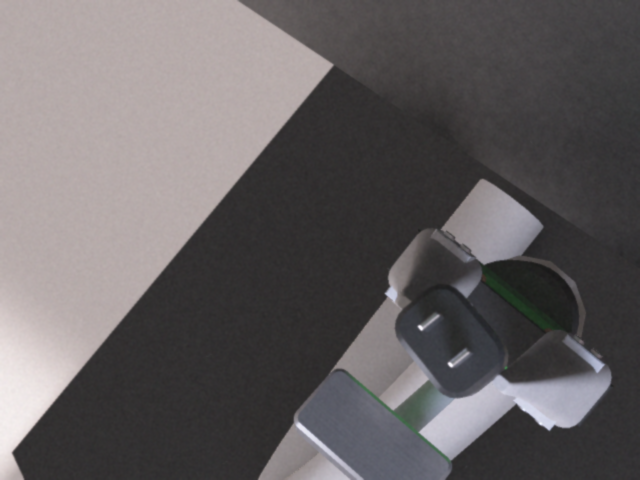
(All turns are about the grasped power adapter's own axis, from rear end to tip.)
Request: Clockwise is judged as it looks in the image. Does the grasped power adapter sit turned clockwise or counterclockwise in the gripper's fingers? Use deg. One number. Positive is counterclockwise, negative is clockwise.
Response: -11
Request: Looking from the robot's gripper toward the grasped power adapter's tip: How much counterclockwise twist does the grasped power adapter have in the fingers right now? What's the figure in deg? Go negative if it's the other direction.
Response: 11
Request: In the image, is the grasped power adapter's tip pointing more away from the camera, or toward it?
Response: Toward
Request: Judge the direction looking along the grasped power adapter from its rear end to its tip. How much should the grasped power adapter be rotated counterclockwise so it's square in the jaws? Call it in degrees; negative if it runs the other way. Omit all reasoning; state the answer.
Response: -11
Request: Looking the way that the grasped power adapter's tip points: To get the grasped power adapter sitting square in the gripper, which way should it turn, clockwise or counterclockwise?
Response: Clockwise
